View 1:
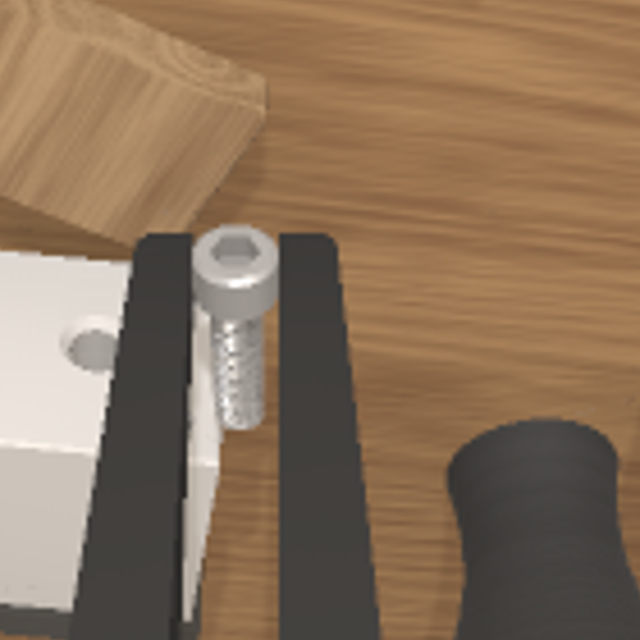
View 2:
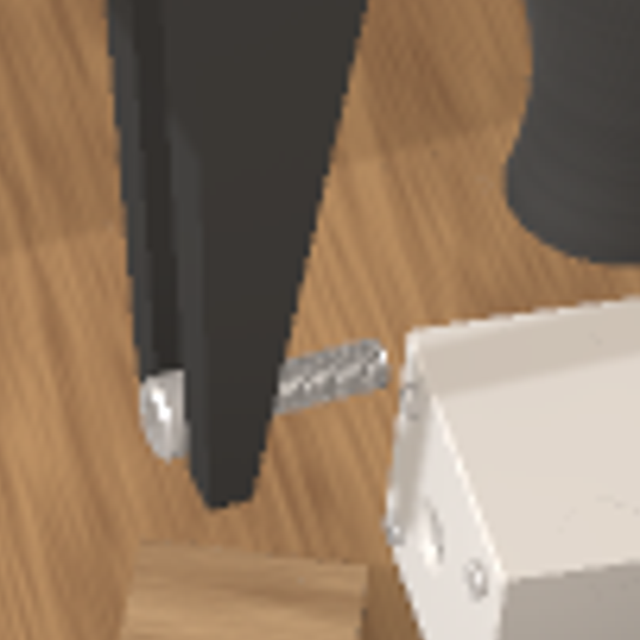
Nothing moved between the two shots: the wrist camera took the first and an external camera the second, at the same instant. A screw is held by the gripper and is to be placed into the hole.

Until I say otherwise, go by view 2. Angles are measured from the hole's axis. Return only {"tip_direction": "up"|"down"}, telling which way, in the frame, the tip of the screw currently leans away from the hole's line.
{"tip_direction": "up"}

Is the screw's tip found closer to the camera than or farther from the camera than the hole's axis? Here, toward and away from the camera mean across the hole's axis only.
farther

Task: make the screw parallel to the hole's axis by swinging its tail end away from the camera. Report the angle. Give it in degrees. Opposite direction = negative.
5

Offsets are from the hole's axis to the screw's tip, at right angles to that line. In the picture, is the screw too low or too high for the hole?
It's too high in the picture.
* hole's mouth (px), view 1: (96, 343)
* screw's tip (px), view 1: (239, 412)
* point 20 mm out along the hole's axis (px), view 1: (106, 229)
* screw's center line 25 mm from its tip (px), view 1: (235, 265)
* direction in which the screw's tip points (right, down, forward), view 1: [0.00, 0.72, 0.69]
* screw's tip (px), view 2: (379, 362)
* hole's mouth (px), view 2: (430, 538)
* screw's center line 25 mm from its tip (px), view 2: (170, 416)
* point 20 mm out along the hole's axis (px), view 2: (255, 564)
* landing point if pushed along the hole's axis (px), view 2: (397, 359)
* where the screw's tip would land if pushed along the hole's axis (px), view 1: (237, 422)
